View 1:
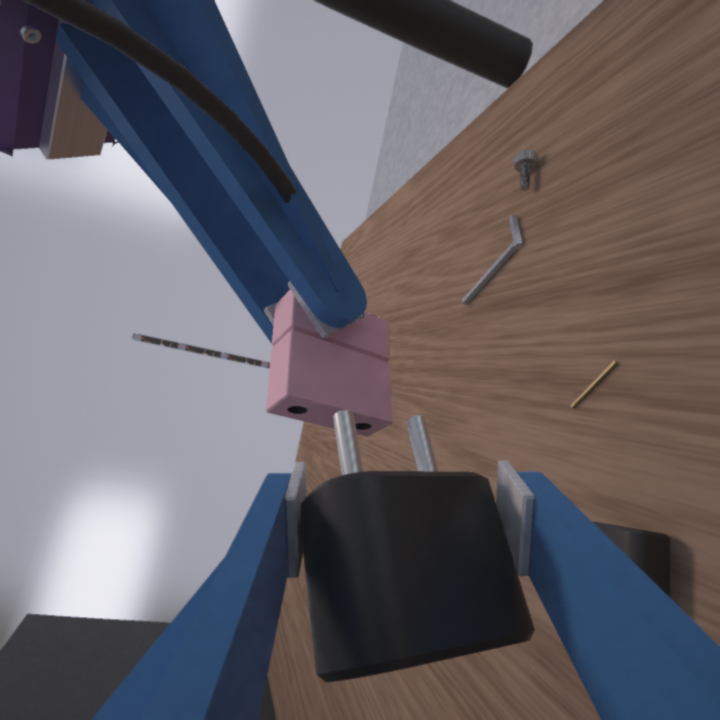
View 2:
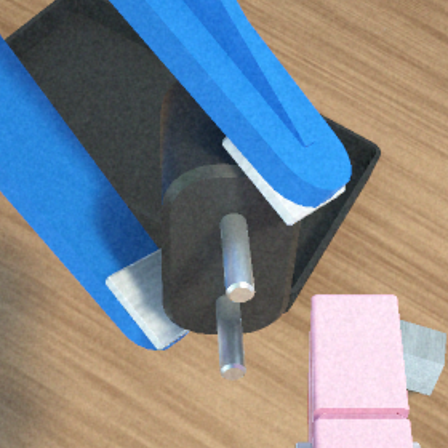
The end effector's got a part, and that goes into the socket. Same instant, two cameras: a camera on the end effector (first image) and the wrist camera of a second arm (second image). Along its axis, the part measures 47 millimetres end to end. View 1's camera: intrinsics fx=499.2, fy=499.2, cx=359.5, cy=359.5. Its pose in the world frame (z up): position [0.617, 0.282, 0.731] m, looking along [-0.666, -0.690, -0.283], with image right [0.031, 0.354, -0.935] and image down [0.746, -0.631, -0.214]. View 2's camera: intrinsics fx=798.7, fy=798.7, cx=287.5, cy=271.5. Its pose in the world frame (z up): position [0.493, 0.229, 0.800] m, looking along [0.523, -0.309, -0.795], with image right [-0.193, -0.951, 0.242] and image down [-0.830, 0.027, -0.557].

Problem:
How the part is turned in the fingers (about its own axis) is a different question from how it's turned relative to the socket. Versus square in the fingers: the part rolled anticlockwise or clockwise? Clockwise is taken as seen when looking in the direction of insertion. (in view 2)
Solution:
clockwise
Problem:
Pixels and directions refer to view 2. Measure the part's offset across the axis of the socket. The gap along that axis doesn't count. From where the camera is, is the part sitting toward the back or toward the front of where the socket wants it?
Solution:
back
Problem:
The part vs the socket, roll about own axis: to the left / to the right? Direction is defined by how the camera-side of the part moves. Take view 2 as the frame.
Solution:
right
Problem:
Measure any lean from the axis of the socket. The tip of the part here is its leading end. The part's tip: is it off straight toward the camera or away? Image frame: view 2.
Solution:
Toward, by 7°.
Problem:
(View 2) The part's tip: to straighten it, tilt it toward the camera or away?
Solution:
Away, by 7°.
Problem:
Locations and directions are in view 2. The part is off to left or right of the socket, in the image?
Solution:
Left
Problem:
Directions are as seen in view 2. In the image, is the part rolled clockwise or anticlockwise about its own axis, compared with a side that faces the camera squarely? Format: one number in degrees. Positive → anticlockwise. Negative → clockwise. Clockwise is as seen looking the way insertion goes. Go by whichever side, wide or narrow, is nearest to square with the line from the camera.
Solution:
7
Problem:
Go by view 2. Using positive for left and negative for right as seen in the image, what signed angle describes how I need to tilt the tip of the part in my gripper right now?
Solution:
7°
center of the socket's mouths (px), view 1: [331, 418]
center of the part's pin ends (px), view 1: [380, 415]
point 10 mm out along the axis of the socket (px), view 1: [330, 457]
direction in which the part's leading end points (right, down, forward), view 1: [-0.17, -0.85, 0.50]
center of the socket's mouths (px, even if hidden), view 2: [347, 353]
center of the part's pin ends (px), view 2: [236, 336]
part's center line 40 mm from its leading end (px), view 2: [222, 179]
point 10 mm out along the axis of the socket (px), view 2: [344, 300]
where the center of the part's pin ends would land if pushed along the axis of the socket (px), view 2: [235, 362]
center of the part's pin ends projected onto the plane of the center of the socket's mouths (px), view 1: [379, 396]
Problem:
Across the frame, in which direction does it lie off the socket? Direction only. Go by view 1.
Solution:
right
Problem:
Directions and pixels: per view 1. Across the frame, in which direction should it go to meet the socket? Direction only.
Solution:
left
